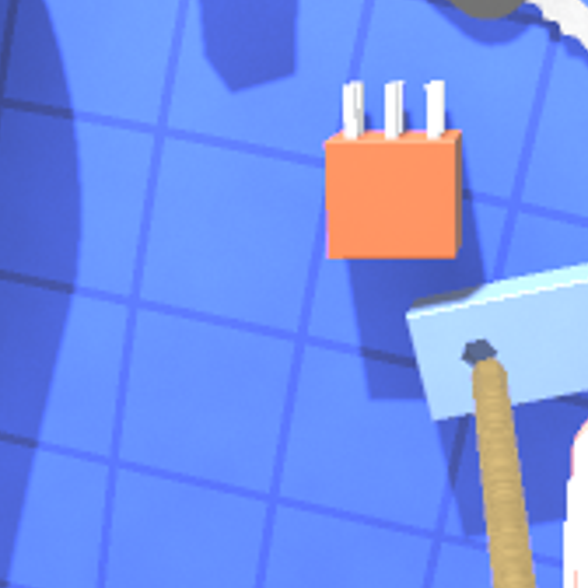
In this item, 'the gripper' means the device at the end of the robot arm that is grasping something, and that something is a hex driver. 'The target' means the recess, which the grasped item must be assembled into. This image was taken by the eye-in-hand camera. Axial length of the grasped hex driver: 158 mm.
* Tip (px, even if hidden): [488, 370]
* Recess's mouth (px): [479, 356]
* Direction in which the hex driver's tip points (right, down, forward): [-0.11, -0.66, 0.75]
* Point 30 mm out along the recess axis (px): [468, 402]
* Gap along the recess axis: 1.43 cm
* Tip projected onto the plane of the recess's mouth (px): [492, 350]
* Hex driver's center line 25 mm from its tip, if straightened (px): [479, 412]

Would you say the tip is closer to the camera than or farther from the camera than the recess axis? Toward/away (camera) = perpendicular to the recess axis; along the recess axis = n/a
Closer

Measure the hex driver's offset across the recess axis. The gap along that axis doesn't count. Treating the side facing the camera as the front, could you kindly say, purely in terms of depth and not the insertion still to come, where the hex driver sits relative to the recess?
In front of it

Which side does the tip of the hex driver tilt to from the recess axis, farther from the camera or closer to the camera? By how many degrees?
17° closer

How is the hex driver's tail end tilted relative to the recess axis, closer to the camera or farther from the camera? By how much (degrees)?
17° farther

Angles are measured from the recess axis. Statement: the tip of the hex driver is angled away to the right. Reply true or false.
false

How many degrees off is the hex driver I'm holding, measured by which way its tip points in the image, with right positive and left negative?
-11°
